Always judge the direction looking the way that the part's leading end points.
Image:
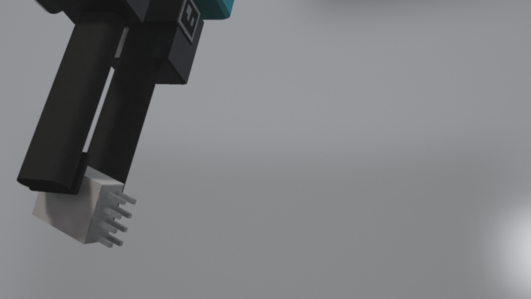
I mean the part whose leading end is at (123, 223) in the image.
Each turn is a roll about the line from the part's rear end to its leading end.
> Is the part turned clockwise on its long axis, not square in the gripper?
yes
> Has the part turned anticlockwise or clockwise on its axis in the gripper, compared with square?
clockwise
